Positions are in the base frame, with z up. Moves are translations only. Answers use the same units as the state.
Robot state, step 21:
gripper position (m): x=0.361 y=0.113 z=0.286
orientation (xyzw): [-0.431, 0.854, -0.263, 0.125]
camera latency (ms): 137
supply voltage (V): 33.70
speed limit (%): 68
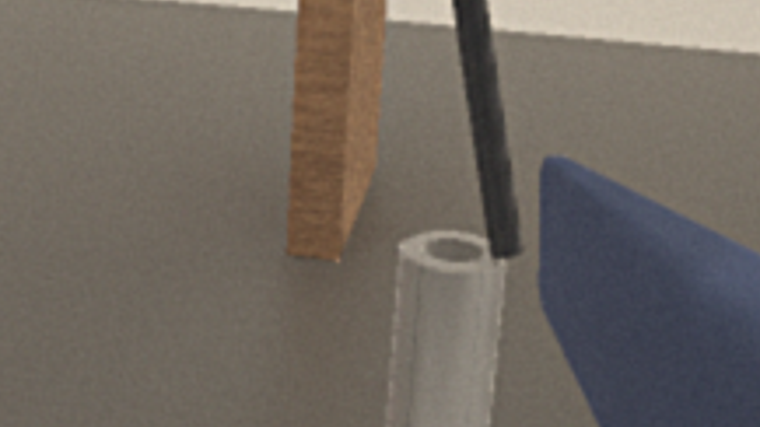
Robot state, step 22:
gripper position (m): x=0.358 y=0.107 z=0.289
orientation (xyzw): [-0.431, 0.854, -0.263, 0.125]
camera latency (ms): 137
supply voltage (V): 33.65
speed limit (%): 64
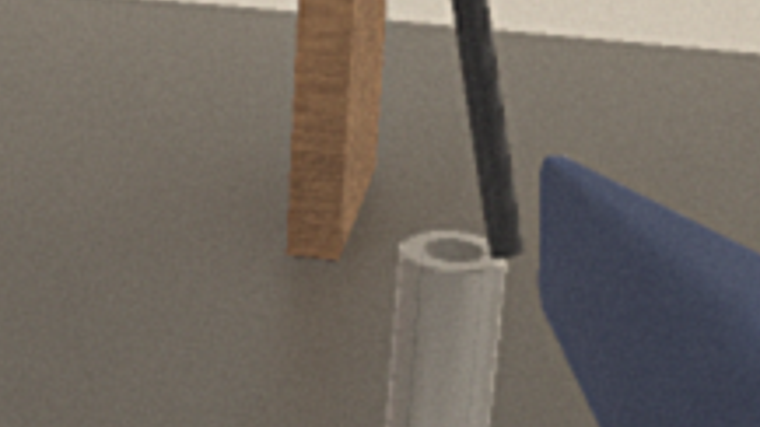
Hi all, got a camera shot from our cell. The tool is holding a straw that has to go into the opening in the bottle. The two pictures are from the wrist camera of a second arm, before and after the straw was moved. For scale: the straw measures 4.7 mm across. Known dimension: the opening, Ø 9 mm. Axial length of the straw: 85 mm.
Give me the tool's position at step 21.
x=0.361 y=0.113 z=0.286

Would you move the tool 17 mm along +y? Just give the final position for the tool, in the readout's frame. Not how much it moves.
x=0.358 y=0.124 z=0.289
